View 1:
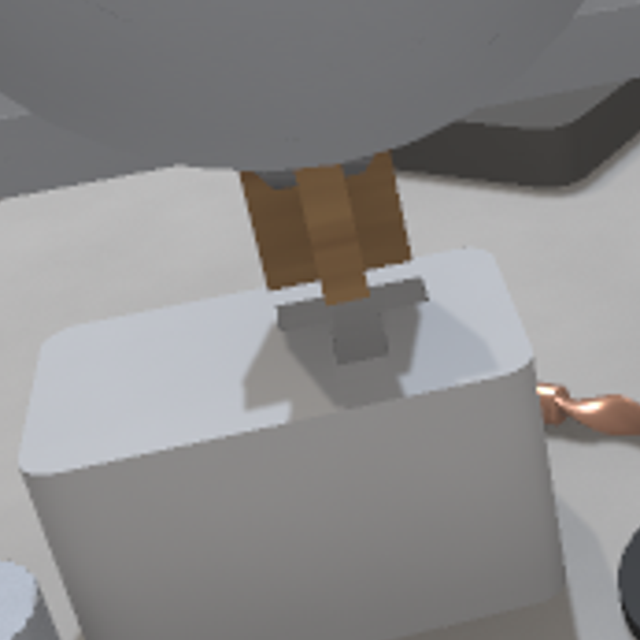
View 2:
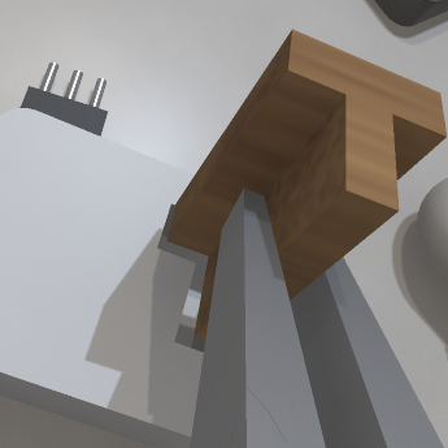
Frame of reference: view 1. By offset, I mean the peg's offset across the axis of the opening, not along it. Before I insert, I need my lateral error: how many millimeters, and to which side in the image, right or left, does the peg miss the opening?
1 mm, left
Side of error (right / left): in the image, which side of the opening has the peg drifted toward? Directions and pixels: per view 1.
Left
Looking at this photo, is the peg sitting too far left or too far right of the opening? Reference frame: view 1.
It's sitting too far left.
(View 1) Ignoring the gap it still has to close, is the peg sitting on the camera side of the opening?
Yes
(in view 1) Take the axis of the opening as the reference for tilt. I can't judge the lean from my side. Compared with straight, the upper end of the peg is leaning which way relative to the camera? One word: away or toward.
away
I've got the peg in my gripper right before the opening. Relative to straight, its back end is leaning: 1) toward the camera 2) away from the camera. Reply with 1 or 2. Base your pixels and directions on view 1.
2
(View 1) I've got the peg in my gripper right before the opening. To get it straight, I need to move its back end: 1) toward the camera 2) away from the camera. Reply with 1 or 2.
1
